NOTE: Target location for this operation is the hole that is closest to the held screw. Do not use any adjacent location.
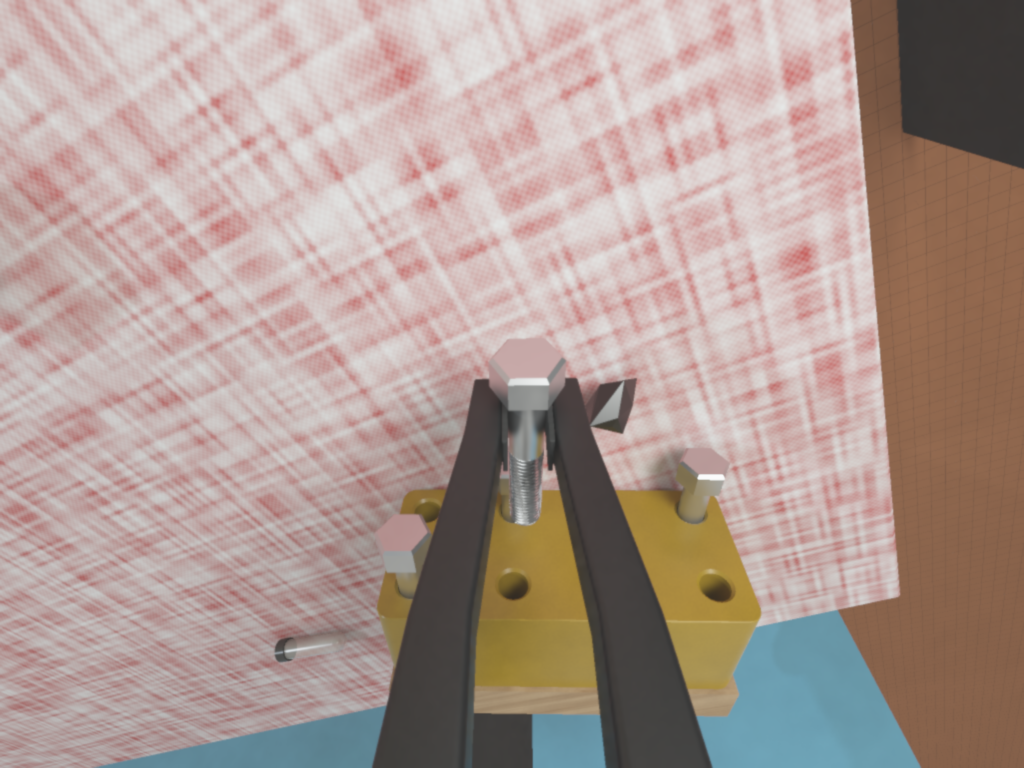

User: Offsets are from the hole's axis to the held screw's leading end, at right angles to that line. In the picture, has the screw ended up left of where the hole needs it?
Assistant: No
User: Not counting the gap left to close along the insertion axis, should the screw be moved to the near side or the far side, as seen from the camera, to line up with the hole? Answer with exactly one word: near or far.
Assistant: near
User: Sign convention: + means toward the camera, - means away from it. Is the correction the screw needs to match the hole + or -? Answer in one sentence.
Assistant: The correction is +.
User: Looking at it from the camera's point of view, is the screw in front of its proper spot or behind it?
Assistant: behind
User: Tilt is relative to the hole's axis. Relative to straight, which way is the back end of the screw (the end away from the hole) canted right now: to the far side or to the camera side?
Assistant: Camera side
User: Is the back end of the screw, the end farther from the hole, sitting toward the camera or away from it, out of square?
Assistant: Toward the camera
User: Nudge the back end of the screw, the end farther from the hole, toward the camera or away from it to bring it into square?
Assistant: Away from it
